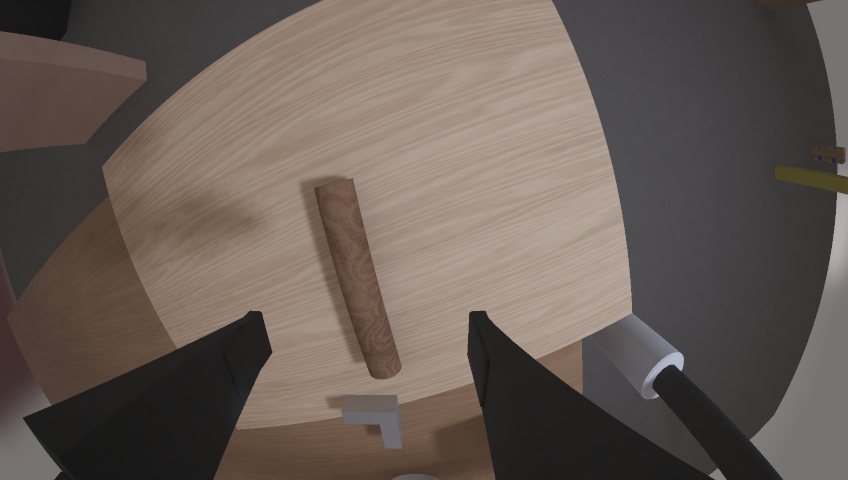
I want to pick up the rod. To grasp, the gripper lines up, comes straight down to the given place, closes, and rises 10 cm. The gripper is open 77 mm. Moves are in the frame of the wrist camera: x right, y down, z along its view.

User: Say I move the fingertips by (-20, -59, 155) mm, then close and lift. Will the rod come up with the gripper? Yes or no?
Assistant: No
